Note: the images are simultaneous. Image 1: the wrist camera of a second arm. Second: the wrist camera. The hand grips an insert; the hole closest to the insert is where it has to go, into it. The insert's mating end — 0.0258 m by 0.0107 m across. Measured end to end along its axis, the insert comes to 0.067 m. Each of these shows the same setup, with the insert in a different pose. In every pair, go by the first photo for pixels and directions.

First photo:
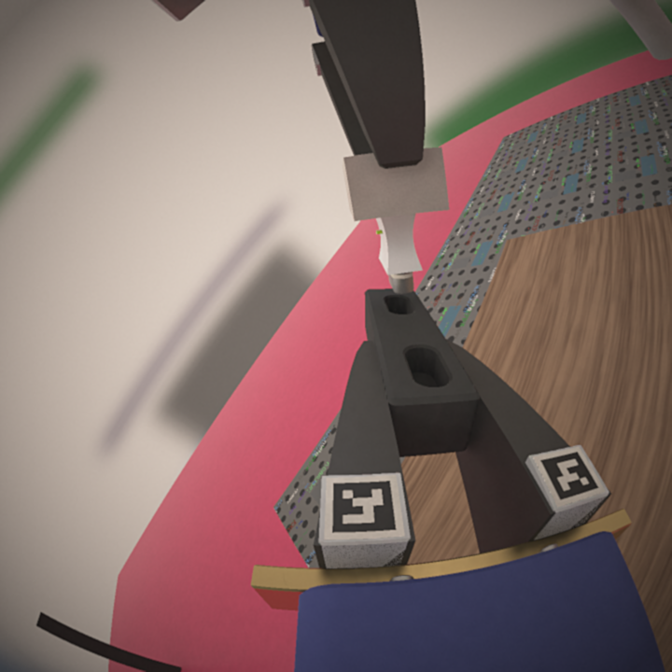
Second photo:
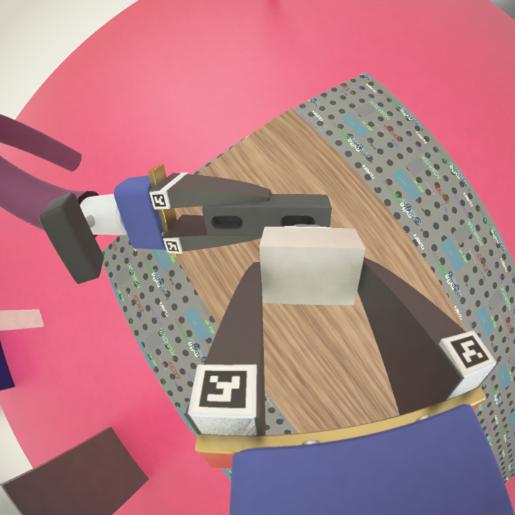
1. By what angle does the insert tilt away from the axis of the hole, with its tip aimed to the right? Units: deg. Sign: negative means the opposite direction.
7
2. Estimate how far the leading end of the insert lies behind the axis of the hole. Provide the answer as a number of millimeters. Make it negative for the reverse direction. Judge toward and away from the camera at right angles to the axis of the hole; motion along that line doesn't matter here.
7.6
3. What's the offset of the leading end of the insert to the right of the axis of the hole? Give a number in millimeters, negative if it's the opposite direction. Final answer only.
1.0
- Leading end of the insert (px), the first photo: x=401, y=285
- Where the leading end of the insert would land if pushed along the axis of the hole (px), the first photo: x=400, y=299

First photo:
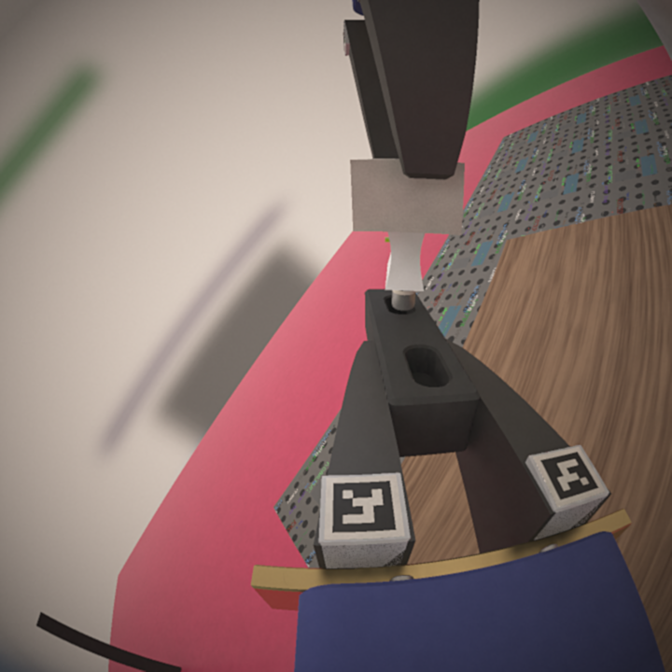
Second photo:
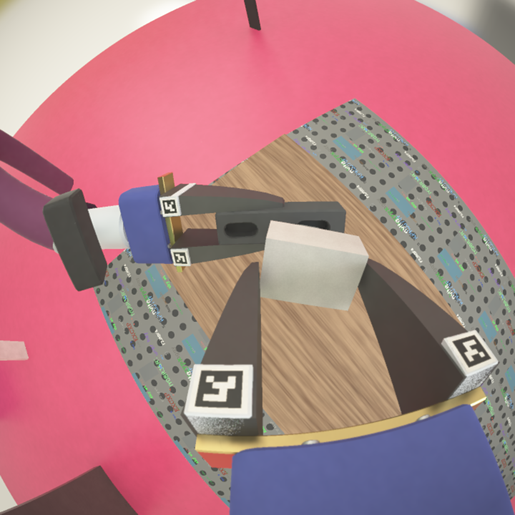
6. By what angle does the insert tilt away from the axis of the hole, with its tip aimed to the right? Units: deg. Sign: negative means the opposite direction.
-1
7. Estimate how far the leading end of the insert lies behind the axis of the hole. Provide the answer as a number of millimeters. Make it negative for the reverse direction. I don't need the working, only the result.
-5.1
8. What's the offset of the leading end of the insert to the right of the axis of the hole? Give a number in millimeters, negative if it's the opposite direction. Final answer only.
2.1
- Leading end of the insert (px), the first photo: x=403, y=299
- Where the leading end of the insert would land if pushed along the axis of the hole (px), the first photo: x=402, y=307

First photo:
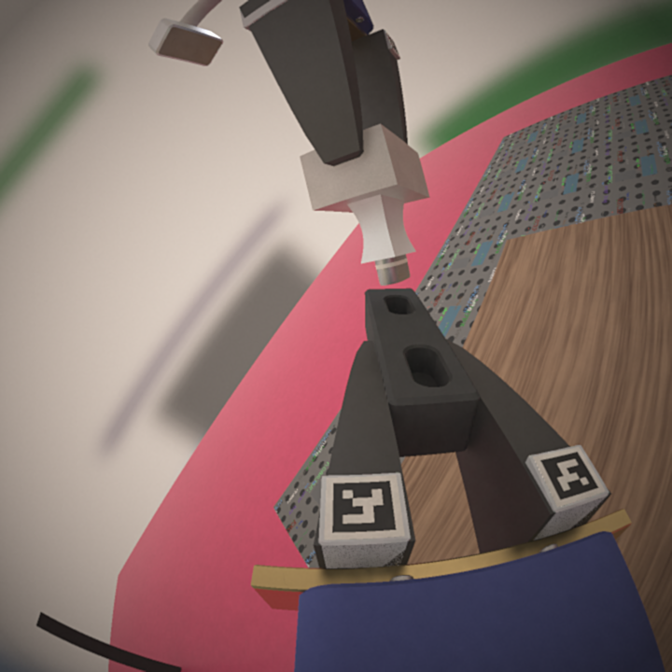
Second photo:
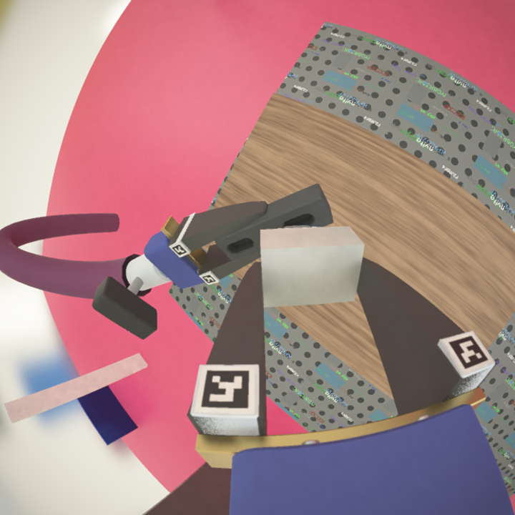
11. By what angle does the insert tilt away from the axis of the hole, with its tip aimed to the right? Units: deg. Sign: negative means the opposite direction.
13
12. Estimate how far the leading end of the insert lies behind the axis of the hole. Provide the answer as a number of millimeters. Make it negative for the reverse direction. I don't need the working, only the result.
-1.4
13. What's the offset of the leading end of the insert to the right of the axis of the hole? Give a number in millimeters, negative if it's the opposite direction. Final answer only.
-1.7
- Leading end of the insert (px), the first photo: x=396, y=281
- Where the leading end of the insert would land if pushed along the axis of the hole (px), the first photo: x=395, y=304

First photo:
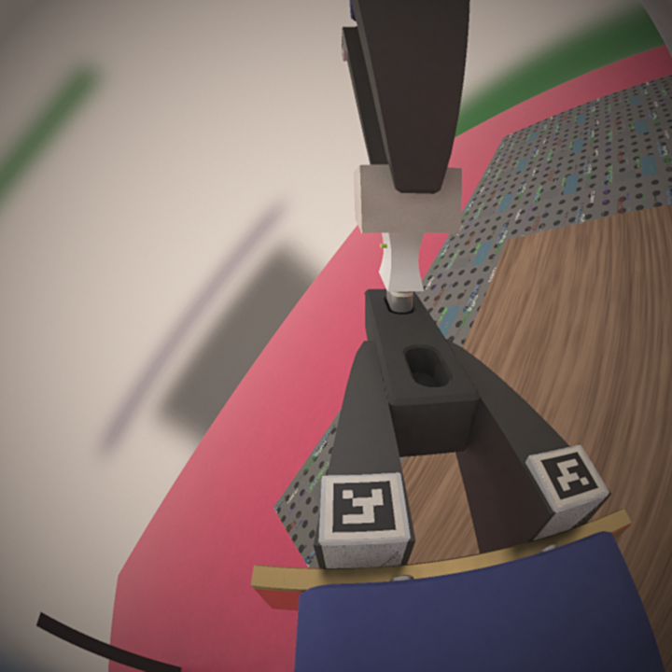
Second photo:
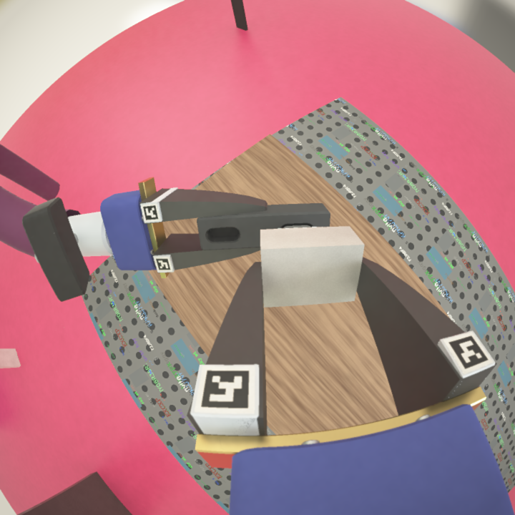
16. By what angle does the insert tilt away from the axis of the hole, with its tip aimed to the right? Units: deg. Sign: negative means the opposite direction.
0
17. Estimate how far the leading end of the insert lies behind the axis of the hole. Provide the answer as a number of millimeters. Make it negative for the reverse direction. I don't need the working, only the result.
0.0
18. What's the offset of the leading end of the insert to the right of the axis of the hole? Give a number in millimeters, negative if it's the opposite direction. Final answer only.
0.0
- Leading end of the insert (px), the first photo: x=398, y=303
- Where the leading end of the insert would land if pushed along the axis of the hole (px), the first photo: x=398, y=303

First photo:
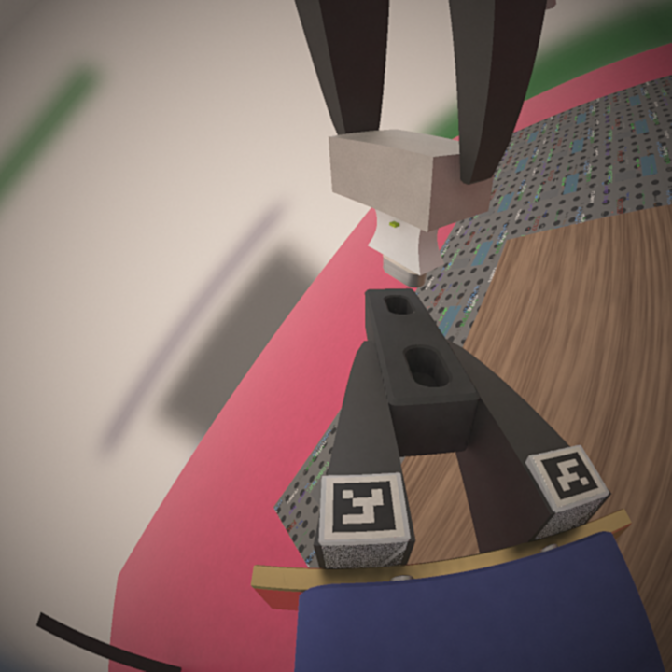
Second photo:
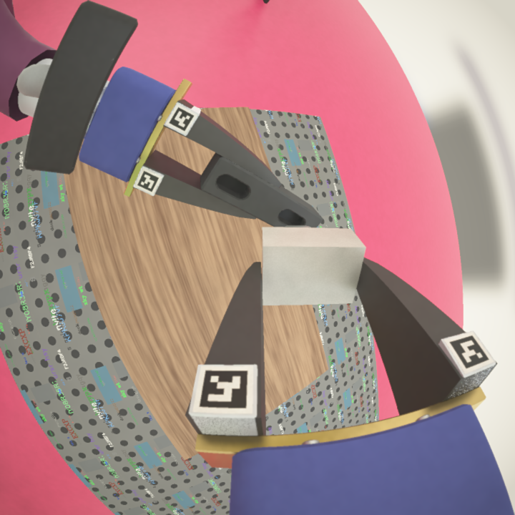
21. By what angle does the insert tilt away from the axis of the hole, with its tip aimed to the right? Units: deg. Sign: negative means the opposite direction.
-2
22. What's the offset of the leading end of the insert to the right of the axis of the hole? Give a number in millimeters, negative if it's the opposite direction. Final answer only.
2.0
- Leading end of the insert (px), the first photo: x=403, y=275
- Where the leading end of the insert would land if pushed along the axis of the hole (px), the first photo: x=402, y=303
